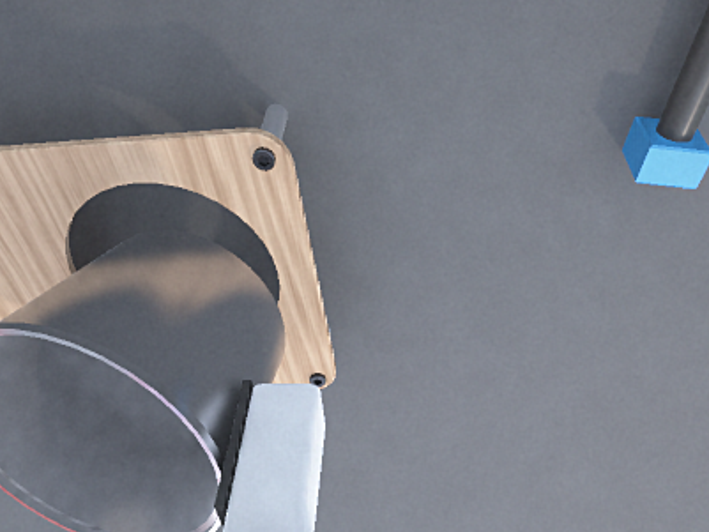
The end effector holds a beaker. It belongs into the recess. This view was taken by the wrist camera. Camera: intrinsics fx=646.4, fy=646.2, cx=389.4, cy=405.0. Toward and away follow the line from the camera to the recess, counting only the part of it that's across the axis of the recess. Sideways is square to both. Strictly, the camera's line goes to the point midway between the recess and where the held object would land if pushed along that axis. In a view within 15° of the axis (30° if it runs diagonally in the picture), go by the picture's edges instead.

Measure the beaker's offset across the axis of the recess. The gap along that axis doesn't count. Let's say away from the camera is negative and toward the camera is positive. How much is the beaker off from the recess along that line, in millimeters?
-5.3 mm

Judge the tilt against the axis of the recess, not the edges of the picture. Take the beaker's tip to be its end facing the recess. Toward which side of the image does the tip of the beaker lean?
Right

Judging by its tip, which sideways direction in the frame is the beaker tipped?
Right

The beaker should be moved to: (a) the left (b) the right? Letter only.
a

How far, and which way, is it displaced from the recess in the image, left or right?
7.5 mm right
